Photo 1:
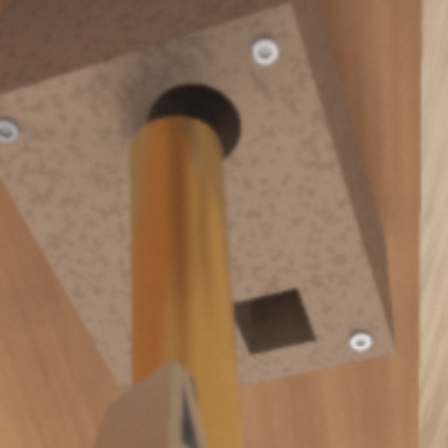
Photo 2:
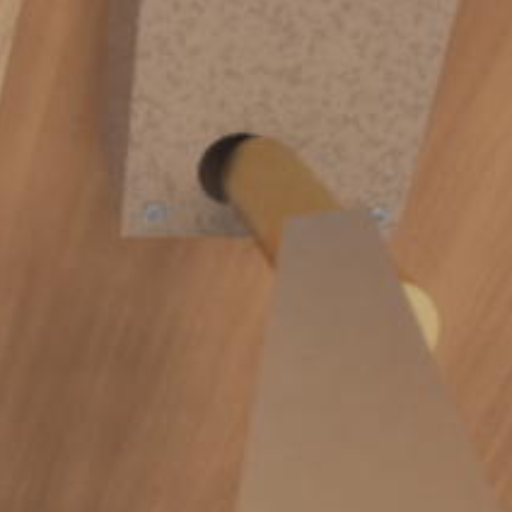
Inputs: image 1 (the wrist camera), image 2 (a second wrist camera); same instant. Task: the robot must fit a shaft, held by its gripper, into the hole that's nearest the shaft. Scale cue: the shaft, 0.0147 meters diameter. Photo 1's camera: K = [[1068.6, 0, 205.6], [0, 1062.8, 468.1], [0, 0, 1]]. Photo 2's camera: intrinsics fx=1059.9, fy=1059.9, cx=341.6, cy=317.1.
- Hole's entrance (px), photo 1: [194, 127]
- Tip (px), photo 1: [176, 152]
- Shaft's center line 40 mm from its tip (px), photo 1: [184, 358]
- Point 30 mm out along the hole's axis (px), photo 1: [180, 240]
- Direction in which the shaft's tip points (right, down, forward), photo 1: [-0.04, -0.87, 0.49]
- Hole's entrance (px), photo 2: [238, 170]
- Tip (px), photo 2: [261, 177]
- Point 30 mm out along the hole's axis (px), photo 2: [277, 264]
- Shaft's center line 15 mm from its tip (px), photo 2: [282, 203]
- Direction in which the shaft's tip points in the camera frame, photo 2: [-0.29, -0.41, 0.86]
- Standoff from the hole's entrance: 4.1 mm
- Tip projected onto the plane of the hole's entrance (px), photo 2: [256, 165]
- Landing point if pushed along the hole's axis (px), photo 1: [178, 138]

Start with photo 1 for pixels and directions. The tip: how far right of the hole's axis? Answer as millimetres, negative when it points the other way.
-2.3

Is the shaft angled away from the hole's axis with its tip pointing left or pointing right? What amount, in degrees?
Left, 7 degrees

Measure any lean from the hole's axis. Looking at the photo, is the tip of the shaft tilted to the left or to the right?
To the left.

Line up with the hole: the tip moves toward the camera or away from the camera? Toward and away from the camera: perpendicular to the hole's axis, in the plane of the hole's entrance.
Toward

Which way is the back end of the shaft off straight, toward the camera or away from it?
Away from the camera, by 11°.
